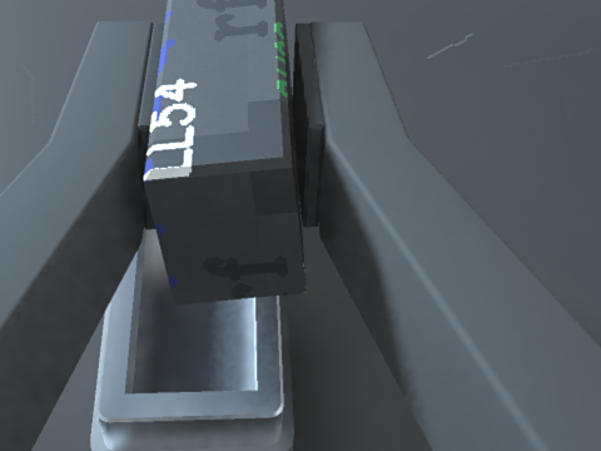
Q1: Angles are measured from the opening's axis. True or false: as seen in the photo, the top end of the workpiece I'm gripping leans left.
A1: True

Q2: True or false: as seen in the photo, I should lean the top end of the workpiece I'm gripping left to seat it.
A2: False

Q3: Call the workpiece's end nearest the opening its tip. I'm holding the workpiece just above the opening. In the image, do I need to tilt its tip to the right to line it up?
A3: No

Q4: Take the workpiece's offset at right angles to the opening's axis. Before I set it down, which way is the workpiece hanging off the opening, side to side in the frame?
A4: Right

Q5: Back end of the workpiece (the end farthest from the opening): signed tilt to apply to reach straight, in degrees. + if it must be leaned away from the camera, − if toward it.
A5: -9°

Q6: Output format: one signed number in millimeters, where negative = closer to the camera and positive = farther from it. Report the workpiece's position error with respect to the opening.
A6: 3.0

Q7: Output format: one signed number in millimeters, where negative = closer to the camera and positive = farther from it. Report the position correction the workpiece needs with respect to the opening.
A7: -3.0

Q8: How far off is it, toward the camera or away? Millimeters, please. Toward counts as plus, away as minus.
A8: -3.0 mm
